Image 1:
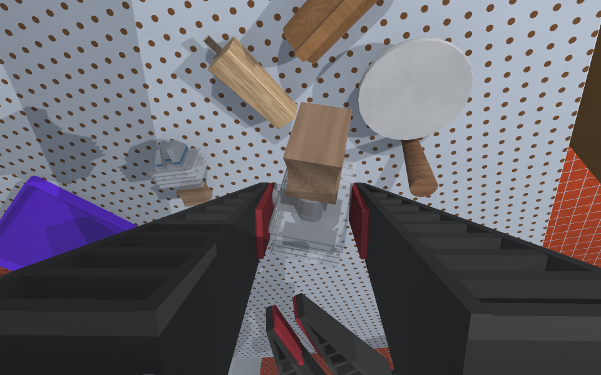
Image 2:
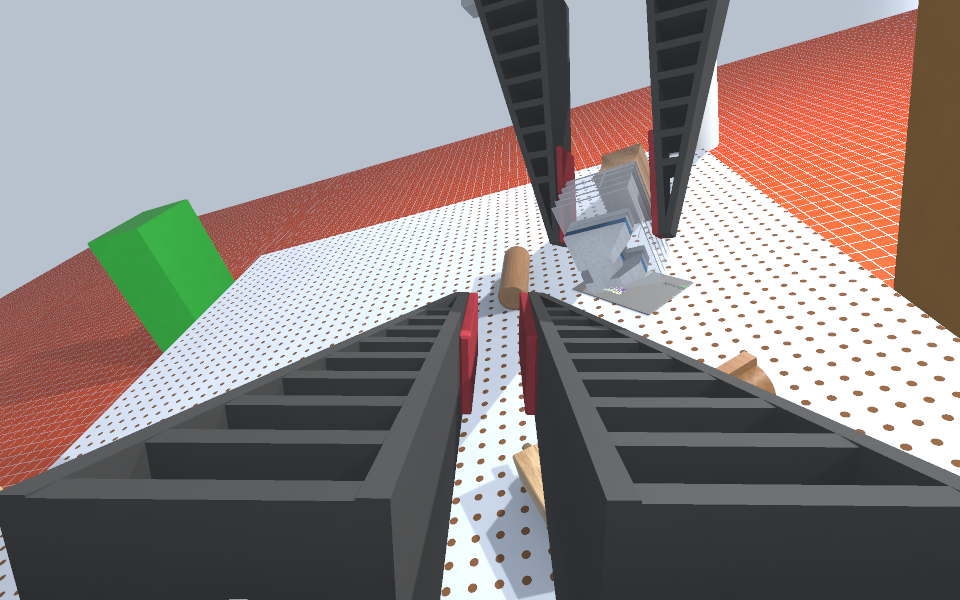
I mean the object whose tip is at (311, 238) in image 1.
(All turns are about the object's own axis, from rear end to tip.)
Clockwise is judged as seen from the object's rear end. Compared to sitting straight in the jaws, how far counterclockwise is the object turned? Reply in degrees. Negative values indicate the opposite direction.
-10.7
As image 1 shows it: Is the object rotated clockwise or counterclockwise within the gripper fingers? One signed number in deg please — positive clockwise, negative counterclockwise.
+10.7
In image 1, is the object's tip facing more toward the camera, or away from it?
away
